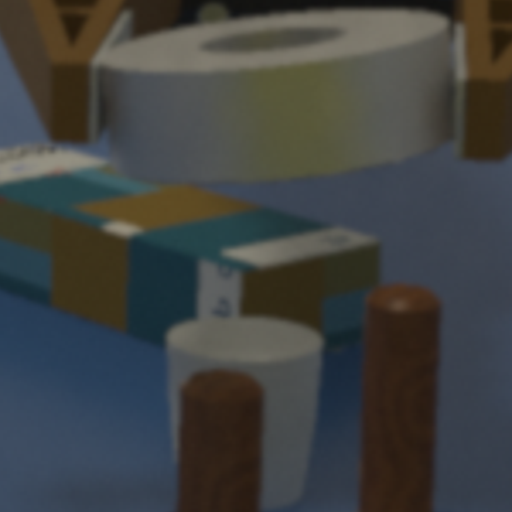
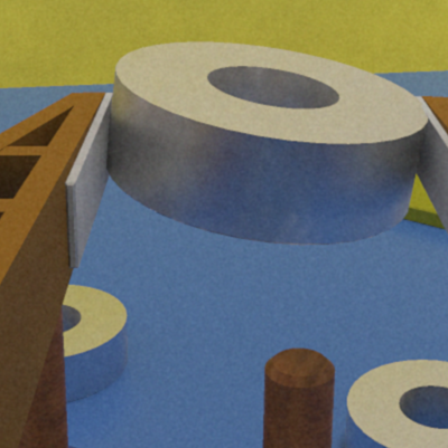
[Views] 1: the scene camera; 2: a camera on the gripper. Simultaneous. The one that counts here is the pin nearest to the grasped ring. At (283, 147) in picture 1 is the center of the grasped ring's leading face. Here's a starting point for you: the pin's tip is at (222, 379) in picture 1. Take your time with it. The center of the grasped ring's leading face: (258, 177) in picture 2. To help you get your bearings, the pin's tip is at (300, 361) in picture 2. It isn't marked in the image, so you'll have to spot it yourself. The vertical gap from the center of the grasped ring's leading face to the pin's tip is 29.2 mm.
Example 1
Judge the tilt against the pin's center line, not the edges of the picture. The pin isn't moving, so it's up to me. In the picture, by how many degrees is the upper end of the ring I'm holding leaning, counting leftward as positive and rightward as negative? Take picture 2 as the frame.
-8°
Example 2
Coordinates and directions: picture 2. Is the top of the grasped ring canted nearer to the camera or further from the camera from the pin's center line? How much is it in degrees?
1° nearer
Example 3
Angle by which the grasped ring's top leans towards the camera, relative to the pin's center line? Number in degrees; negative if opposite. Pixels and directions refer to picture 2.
+1
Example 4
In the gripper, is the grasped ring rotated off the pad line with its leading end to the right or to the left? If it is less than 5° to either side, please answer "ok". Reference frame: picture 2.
Left
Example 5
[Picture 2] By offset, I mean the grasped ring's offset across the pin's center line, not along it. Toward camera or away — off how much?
1 mm toward the camera.
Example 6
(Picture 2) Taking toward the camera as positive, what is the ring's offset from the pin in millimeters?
1 mm
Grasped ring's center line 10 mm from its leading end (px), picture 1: (275, 66)
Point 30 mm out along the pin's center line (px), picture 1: (228, 139)
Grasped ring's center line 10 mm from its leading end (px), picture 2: (269, 109)
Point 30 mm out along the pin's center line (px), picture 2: (306, 170)
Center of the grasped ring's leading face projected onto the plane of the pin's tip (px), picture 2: (254, 363)
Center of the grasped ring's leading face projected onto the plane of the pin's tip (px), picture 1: (277, 380)
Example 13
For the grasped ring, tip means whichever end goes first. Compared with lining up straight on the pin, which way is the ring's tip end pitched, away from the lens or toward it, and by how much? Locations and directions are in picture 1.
Toward the lens, 2°
